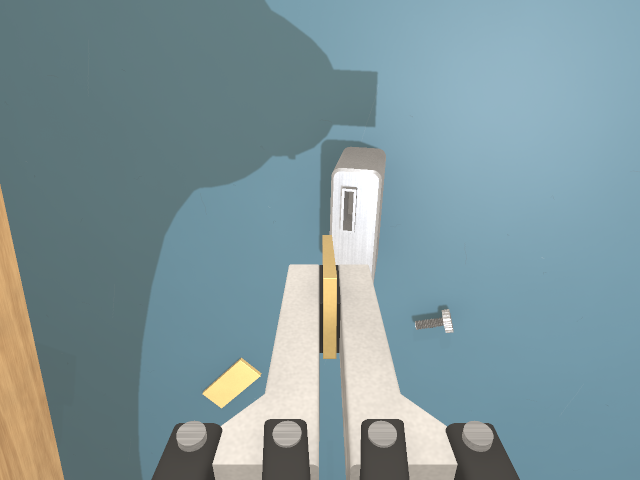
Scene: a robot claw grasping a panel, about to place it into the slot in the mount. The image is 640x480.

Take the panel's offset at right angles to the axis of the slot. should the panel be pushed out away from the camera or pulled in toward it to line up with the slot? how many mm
pushed out away from the camera, 12 mm
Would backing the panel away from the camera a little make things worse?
No
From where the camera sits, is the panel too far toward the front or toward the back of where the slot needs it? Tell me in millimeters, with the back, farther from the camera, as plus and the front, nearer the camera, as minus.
-12 mm
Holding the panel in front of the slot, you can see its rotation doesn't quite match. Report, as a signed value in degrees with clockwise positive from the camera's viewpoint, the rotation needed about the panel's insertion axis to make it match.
+2 degrees
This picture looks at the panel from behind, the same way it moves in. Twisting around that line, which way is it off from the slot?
Counterclockwise.
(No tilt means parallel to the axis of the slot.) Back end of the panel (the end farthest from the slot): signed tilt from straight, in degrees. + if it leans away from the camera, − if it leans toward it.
-17°
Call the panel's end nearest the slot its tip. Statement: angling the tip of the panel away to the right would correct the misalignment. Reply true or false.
true
